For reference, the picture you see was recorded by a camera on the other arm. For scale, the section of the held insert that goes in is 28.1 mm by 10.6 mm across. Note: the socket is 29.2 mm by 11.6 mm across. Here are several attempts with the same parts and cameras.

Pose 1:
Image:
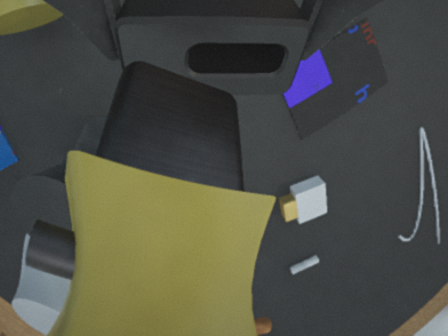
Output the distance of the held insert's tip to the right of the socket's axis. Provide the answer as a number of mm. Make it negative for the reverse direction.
-16
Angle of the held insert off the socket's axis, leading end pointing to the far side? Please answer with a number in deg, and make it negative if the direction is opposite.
1
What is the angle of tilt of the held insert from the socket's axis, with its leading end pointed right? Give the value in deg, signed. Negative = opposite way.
3
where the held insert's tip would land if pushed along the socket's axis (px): [180, 49]

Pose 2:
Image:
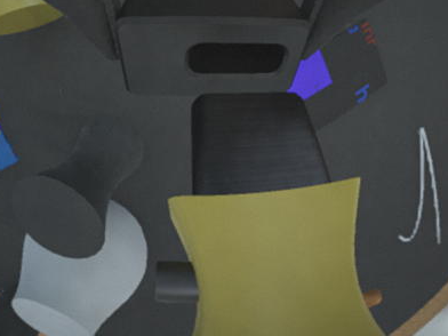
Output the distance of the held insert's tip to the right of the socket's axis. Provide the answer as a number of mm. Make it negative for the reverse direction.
0
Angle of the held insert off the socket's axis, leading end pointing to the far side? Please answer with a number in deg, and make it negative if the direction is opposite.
0
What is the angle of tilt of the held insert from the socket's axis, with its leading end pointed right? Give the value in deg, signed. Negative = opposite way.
0
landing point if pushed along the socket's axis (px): [237, 61]

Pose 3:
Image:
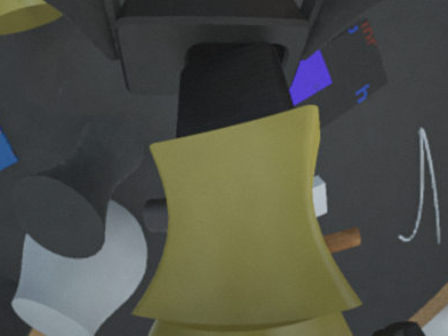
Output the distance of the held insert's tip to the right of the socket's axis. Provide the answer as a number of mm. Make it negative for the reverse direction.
-3
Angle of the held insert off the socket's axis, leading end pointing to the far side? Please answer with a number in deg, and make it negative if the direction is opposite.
-1
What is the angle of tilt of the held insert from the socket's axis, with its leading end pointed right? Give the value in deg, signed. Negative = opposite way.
2
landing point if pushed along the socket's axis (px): [227, 59]

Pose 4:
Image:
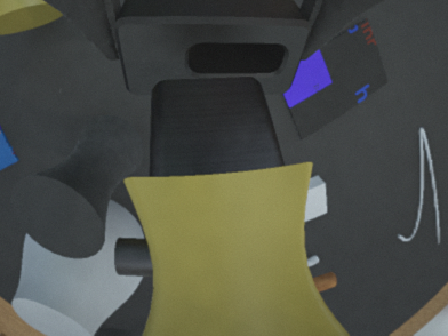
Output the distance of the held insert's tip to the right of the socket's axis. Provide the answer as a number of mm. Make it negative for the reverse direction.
-10
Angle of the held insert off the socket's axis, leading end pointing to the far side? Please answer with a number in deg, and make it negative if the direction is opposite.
-4
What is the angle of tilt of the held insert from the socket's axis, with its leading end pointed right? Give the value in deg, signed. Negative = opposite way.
-2
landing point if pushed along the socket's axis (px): [204, 61]
